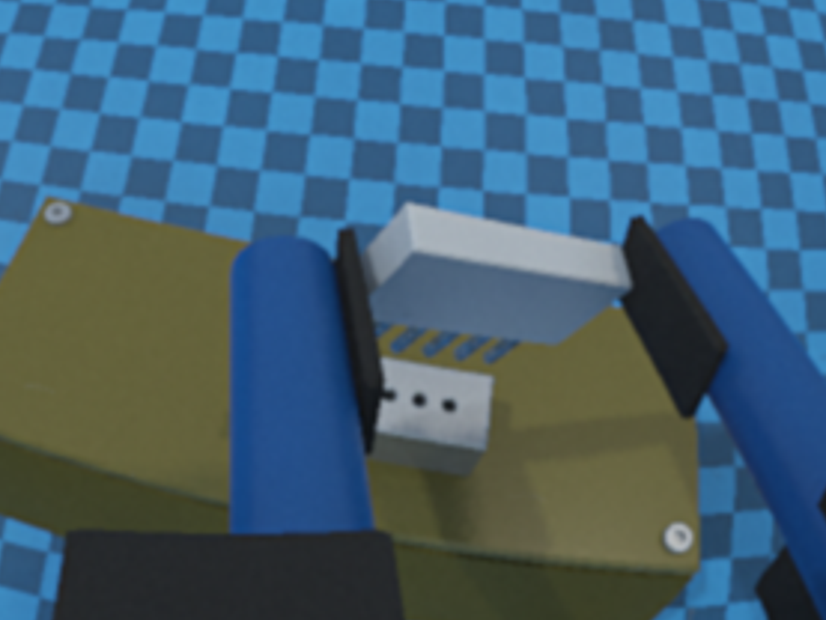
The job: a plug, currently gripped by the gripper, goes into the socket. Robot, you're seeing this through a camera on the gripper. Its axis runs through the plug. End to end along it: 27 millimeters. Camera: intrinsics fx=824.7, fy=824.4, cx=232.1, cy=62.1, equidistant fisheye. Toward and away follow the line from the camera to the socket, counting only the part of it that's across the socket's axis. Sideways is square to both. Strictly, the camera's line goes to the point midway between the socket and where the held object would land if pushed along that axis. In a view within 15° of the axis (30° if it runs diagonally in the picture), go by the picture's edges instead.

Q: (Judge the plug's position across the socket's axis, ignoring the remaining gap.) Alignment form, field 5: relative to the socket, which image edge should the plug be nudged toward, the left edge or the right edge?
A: Left edge
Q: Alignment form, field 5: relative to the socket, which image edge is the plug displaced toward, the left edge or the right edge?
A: Right edge
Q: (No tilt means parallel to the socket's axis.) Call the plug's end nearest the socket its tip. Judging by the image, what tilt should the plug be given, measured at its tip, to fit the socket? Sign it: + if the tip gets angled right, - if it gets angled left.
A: 20°
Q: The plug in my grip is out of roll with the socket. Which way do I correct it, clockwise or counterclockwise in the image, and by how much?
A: Clockwise, by 15°.
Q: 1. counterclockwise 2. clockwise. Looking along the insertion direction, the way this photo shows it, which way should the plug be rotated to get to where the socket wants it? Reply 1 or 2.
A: 2
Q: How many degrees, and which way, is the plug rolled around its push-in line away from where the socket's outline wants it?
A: 15° counterclockwise.
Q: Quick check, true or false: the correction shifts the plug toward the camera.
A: False
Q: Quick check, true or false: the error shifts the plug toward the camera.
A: True
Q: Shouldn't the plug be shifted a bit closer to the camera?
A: No
